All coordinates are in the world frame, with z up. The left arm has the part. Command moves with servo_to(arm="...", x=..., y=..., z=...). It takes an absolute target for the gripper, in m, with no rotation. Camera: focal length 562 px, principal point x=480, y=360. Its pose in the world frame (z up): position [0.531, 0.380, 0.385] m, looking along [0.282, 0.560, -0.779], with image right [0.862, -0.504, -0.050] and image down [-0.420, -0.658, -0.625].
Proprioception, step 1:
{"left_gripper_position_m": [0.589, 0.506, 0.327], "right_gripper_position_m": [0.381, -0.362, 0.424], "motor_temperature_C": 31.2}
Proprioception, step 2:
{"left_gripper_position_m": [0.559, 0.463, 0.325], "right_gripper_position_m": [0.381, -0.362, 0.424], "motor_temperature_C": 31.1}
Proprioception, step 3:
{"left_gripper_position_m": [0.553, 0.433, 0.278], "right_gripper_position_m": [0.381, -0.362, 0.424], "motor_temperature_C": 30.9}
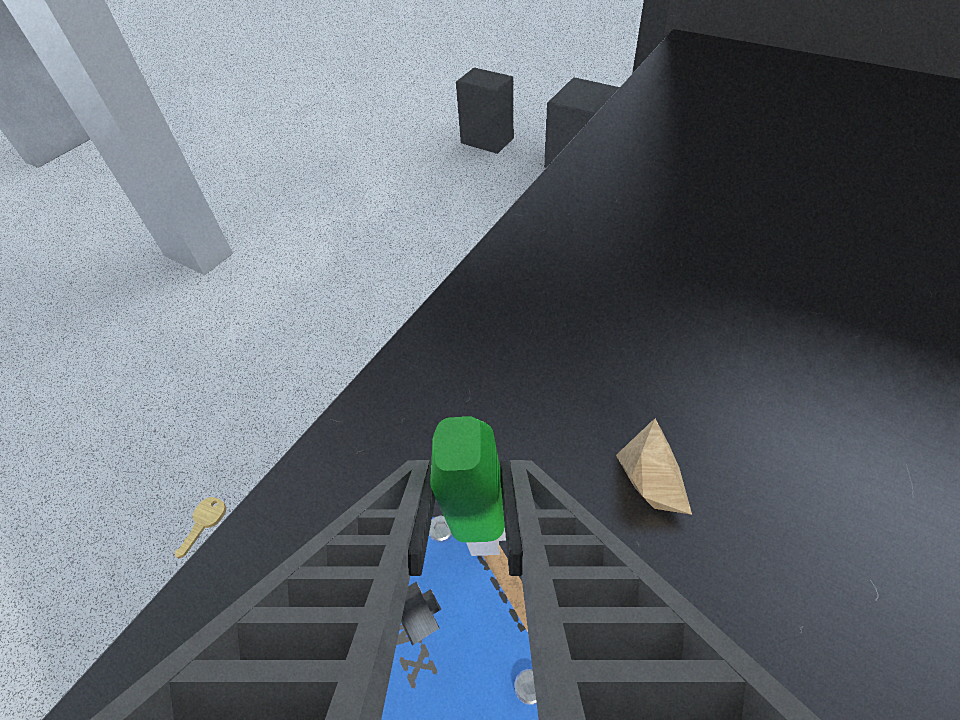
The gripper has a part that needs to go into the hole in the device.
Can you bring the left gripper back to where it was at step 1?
servo_to(arm="left", x=0.589, y=0.506, z=0.327)
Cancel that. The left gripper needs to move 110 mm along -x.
servo_to(arm="left", x=0.443, y=0.433, z=0.278)
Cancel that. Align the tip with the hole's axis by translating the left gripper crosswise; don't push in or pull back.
servo_to(arm="left", x=0.530, y=0.426, z=0.278)
